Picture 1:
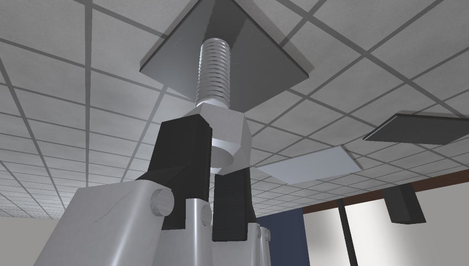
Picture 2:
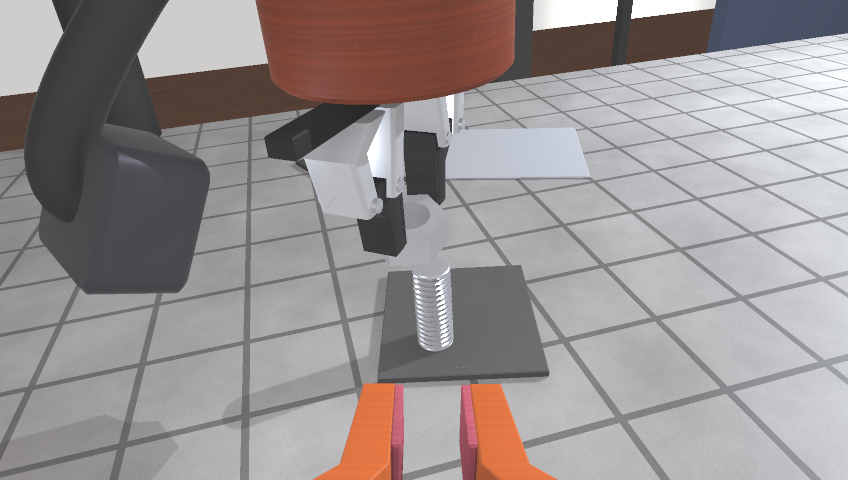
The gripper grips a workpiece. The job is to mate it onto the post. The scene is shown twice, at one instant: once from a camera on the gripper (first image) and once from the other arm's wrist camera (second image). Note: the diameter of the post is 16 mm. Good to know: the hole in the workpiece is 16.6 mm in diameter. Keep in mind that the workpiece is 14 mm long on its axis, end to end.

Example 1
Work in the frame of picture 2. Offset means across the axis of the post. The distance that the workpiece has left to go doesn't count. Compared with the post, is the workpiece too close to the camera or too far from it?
Too close
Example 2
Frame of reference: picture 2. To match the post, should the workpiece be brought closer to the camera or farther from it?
Farther
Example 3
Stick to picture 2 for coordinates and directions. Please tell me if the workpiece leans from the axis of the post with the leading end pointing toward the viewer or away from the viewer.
away
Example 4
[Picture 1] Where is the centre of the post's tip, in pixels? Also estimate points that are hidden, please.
(212, 109)
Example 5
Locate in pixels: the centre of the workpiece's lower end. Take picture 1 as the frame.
(216, 127)
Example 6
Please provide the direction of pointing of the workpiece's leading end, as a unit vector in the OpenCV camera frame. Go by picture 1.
[0.11, -0.81, 0.57]
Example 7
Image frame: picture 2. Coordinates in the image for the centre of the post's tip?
(430, 266)
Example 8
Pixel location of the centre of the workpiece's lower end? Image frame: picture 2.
(410, 243)
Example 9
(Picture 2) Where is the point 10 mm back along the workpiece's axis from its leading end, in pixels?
(408, 223)
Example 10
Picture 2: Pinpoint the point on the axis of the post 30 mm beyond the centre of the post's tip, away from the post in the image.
(426, 200)
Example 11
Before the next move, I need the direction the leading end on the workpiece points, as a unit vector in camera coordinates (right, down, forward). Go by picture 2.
[0.06, 0.76, 0.65]
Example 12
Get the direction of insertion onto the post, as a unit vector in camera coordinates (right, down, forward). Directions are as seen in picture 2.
[0.06, 0.85, 0.52]
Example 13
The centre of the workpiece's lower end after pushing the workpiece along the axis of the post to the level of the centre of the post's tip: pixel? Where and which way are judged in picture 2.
(413, 271)
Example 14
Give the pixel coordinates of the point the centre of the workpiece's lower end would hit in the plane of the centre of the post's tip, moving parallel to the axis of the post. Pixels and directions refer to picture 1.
(218, 100)
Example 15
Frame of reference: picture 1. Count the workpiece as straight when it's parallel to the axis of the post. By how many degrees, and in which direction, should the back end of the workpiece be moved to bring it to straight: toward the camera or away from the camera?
5.7°, away from the camera
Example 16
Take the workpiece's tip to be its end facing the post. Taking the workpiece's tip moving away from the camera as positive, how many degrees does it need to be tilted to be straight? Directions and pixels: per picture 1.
-5.7°
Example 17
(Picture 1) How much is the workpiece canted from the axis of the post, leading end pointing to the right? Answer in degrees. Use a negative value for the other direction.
+7.2
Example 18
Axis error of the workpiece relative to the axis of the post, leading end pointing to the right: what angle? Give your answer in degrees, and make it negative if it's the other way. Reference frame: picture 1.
+7.2
